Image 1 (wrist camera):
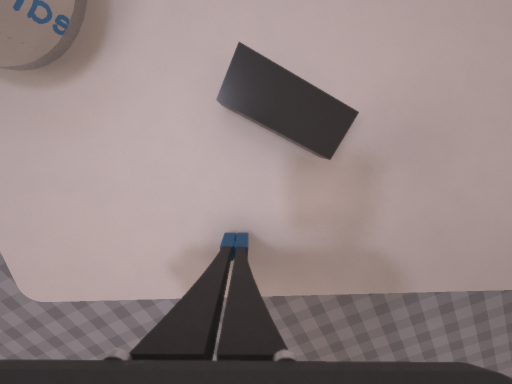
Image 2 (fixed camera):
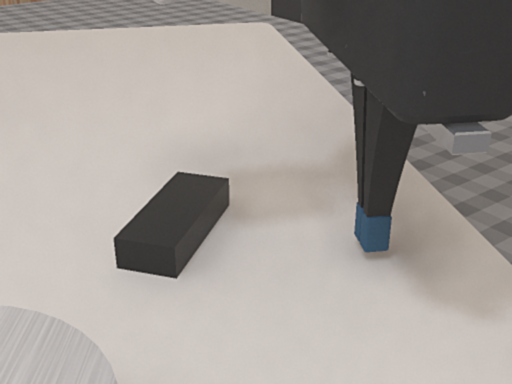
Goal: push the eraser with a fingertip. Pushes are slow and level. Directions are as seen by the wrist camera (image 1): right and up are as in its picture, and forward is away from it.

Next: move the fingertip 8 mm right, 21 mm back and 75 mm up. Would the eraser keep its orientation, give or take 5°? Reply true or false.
false
